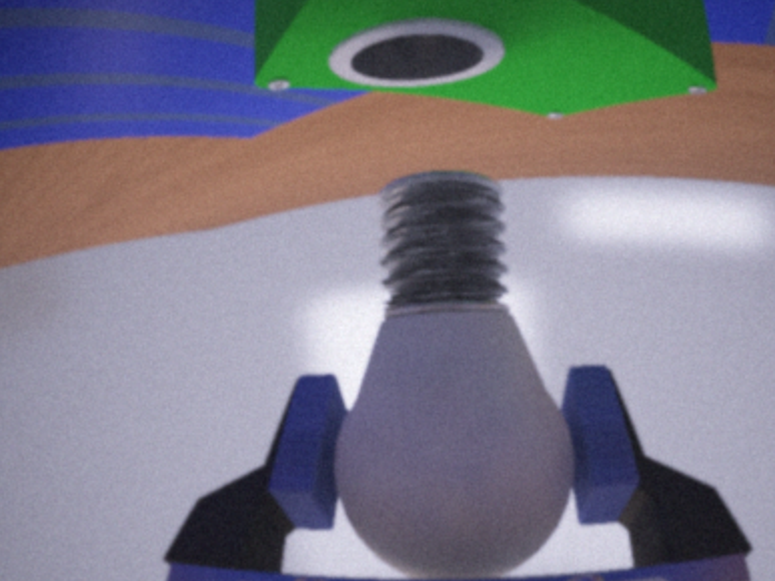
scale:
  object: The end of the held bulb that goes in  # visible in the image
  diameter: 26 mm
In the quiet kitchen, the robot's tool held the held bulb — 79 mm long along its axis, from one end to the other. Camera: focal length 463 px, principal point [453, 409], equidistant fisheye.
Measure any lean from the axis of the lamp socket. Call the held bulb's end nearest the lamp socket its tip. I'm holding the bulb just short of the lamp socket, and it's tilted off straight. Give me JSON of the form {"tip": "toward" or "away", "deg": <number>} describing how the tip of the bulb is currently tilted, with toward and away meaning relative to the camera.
{"tip": "away", "deg": 14}

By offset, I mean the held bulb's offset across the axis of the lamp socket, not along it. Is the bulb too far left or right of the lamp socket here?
right

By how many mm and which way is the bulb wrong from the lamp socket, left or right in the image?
2.9 mm right

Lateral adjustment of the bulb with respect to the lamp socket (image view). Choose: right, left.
Left
